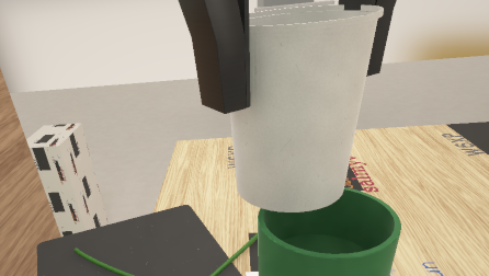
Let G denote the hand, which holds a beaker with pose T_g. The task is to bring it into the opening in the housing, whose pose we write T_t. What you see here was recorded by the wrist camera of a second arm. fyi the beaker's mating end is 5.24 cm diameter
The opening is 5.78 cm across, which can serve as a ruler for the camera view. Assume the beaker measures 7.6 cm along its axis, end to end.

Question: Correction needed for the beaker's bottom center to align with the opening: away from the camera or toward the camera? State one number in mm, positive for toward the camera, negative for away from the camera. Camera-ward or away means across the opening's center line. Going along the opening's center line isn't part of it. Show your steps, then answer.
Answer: Bottom at (288, 185), opening at (326, 216)
Gap along the axis ≈ 5.8 mm
Pushed straight in, it lands at (288, 195)
Its miss has a component of 18.5 px away from the camera
Scale that way ≈ 1.03 px/mm
Offset = 18.5 / 1.03 = 18.0 mm
Answer: 18.0

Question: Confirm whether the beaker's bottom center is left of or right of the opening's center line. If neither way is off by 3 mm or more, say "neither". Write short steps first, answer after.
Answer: Bottom at (288, 185), opening at (326, 216)
Gap along the axis ≈ 5.8 mm
Pushed straight in, it lands at (288, 195)
Its miss has a component of 39.2 px left
Scale that way ≈ 2.11 px/mm
Offset = 39.2 / 2.11 = 18.6 mm
Answer: Left

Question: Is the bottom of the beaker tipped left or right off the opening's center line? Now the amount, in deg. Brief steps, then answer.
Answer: Bottom at (288, 185)
50 mm back along its center line: (293, 82)
If it were straight, that would be at (293, 82)
The difference has a component of 0.0 px left
At about 2.37 px/mm, that's 0.0 / 2.37 = 0.0 mm
Its back end leans asin(0.0 / 50) = 0° that way
Answer: 0°

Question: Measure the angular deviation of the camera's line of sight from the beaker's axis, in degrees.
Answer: 63

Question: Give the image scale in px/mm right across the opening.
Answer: 2.3
